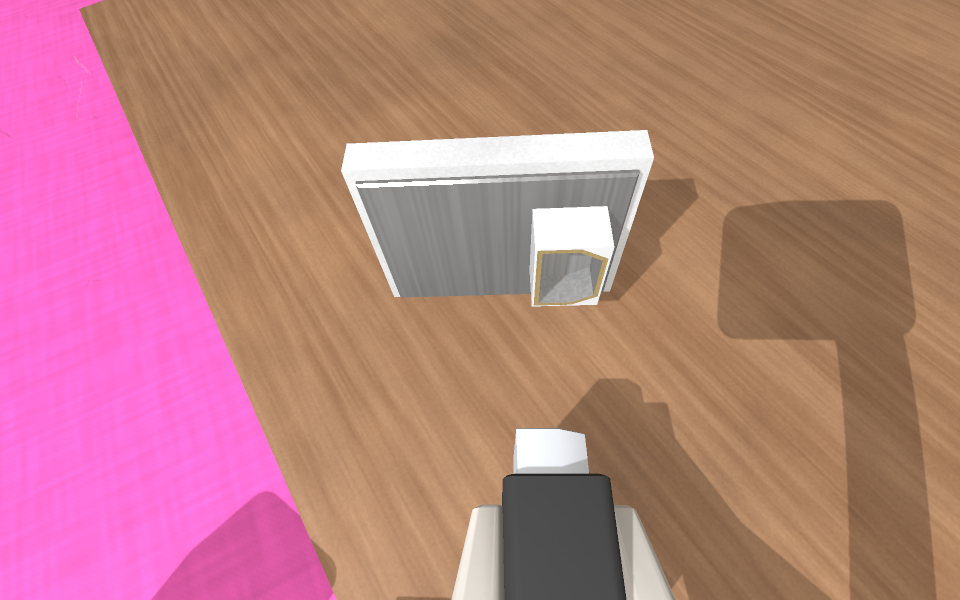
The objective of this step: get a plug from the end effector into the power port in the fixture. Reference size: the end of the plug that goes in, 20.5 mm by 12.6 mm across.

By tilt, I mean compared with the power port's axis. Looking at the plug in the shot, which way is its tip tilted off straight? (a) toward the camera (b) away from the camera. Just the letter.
b
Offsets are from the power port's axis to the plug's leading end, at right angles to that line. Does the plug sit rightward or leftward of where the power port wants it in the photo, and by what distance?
Leftward, 7.6 mm
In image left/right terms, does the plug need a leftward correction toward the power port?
No
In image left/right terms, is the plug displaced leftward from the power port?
Yes
